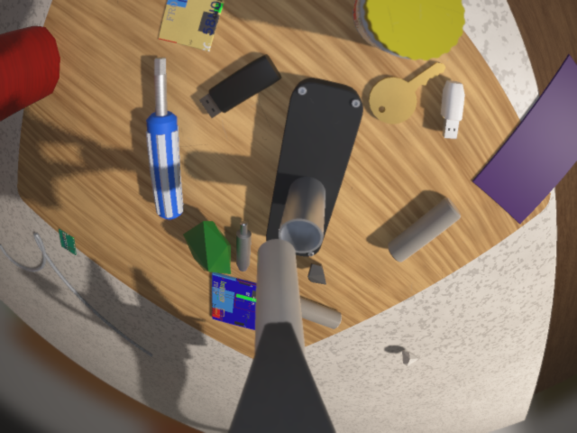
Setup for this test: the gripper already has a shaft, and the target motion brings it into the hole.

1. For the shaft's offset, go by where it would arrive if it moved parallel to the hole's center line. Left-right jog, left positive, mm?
-10 mm

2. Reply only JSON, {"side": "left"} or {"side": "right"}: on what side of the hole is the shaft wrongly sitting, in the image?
{"side": "left"}

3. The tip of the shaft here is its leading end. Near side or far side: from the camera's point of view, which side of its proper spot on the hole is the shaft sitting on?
Far side

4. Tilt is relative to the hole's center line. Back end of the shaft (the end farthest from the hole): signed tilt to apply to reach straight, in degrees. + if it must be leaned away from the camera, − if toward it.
2°

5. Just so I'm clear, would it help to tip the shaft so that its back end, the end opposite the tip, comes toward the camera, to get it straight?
No

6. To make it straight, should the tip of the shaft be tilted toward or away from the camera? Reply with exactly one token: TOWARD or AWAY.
TOWARD

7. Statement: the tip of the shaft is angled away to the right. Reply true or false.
false
